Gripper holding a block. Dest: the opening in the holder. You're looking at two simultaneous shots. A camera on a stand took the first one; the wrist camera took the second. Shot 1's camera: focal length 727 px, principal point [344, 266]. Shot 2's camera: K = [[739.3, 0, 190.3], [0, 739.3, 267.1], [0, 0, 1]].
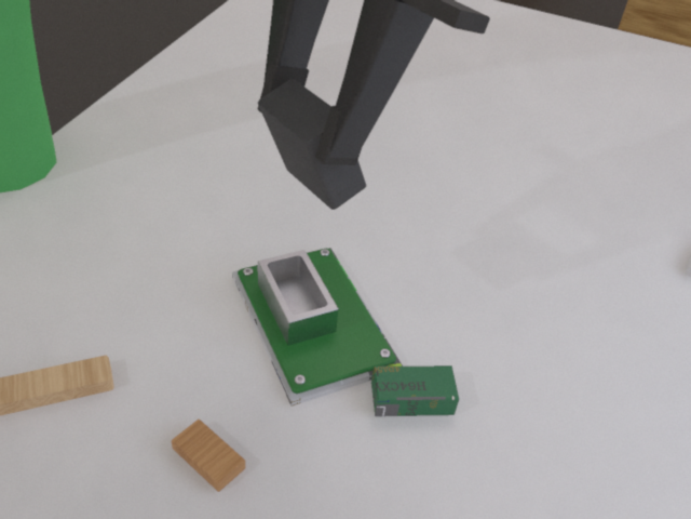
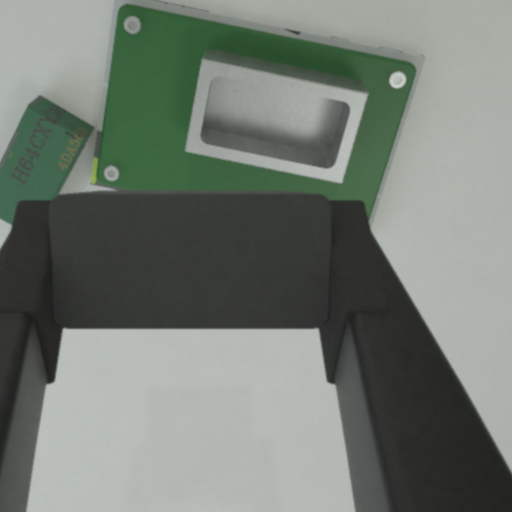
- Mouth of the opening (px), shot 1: [296, 283]
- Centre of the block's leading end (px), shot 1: [325, 177]
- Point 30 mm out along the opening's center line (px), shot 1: [298, 243]
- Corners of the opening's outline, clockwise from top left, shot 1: [265, 263], [300, 254], [329, 305], [292, 315]
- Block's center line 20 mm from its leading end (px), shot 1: [313, 145]
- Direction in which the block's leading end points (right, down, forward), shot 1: [0.25, 0.61, 0.75]
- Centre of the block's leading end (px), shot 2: [190, 240]
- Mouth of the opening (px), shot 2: [274, 123]
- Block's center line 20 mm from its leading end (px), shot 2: [190, 249]
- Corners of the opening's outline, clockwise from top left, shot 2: [211, 74], [352, 103], [333, 170], [198, 142]
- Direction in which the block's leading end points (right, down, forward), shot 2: [0.00, -0.12, 0.99]
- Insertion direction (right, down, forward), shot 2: [0.09, -0.43, 0.90]
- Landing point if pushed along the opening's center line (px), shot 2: [215, 128]
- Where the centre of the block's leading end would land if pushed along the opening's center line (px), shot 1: [317, 302]
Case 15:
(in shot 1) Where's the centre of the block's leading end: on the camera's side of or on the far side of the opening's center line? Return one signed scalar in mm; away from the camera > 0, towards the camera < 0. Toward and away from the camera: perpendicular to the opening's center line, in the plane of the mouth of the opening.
-13.3
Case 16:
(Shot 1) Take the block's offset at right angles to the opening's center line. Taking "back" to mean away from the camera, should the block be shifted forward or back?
back
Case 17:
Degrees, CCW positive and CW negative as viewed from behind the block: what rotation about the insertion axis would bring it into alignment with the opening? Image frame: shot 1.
-11°
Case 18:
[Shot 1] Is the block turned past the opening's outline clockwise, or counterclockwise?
counterclockwise
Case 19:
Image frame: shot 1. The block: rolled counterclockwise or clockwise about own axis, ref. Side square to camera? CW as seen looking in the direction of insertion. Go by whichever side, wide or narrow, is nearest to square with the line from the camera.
Counterclockwise
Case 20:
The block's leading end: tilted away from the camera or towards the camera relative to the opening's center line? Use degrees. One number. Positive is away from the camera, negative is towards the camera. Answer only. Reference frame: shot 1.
7
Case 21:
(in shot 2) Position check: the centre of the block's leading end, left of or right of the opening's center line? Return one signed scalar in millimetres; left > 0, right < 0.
17.4
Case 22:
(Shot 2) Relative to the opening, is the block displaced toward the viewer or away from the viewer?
Away from the viewer
